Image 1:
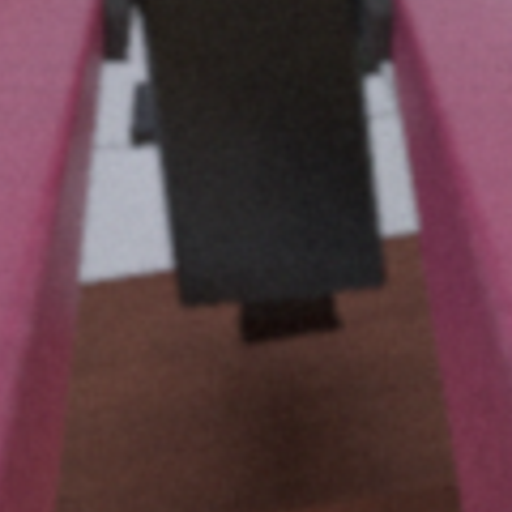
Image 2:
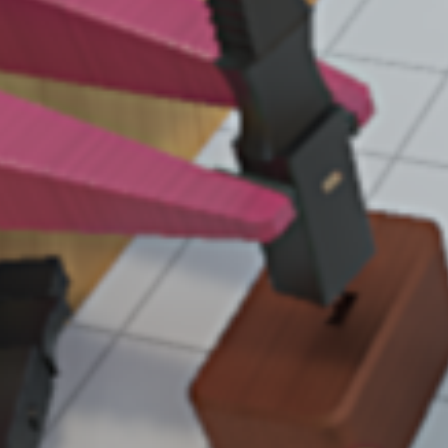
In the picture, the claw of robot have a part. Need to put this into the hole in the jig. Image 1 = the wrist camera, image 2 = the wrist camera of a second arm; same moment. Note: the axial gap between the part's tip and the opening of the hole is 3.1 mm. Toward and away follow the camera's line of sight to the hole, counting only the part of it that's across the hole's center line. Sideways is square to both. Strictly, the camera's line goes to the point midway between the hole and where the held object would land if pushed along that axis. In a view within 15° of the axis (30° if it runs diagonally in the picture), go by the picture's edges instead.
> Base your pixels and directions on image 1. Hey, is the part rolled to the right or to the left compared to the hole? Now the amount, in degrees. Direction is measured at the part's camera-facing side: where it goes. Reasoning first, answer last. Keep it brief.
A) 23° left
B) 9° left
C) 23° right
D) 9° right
Across its tip, its midline runs from [242, 309] to [332, 300]
Matched to the hole, that would run from [242, 314] to [331, 295]
So it's rolled about 9° to the left
=> B
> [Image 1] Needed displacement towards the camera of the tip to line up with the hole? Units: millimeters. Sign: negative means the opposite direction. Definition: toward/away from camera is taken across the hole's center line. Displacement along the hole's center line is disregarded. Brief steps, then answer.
Image 1: tip at [287, 304], hole at [289, 322]
Image 2: tip at [330, 293], hole at [341, 308]
Let g be the gap along the axis, d the offset away from image 1's camera, and s the offset to the right in image 1
s ≈ -0.2 mm
In image 1 it looks 1.3 mm out along the axis: 0.77 g + 0.64 d = 1.3
In image 2 it looks 3.1 mm out along the axis: 0.73 g - 0.47 d - 0.49 s = 3.1
Solving: g = 3.1 mm, d = -1.6 mm
=> -1.6
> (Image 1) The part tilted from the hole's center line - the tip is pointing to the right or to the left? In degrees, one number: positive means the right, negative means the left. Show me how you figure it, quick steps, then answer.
Tip at [287, 304]
20 mm back along its center line: [260, 92]
If it were straight, that would be at [276, 89]
The difference has a component of 15.8 px to the left
At about 12.23 px/mm, that's 15.8 / 12.23 = 1.3 mm
Its top leans asin(1.3 / 20) = 4° that way, so its tip points to the right
=> 4
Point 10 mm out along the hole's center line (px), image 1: [284, 218]
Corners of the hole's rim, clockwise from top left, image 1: [237, 316], [334, 301], [343, 328], [243, 344]
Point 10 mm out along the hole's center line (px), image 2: [329, 268]
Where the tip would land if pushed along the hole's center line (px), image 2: [334, 305]
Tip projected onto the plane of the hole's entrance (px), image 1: [288, 336]
